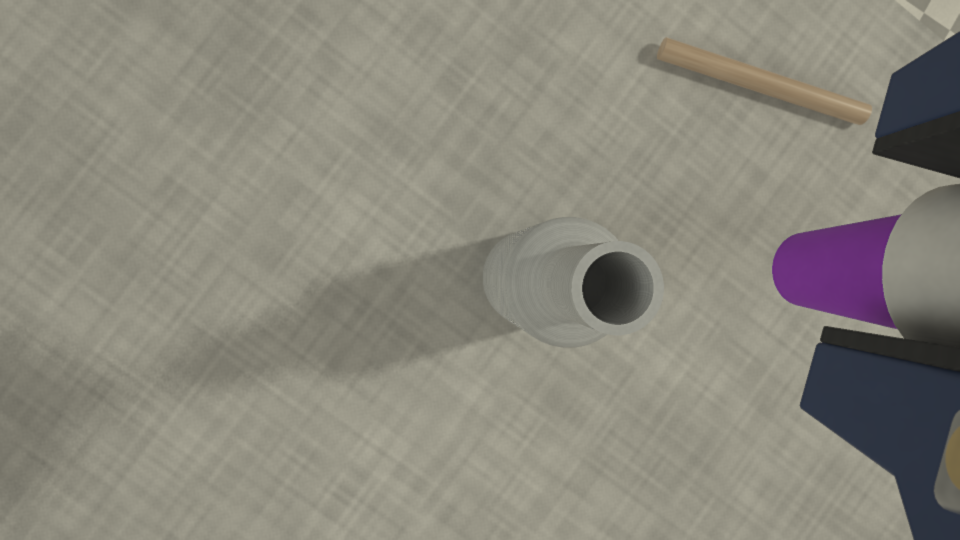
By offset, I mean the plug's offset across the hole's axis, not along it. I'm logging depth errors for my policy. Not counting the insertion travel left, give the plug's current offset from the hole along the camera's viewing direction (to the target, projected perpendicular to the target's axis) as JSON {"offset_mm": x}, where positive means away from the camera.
{"offset_mm": 15.0}
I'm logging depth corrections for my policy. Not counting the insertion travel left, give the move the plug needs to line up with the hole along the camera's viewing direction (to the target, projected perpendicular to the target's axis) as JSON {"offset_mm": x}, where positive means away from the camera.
{"offset_mm": -15.0}
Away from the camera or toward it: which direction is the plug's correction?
Toward the camera.
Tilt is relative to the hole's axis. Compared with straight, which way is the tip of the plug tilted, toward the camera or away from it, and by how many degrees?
Toward the camera, 8°
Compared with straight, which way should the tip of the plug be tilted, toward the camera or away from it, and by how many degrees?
Away from the camera, 8°
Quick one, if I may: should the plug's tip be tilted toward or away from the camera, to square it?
Away
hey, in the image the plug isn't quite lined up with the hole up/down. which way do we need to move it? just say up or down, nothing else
down
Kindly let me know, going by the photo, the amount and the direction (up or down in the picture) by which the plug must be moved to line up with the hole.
Down, 4.6 mm
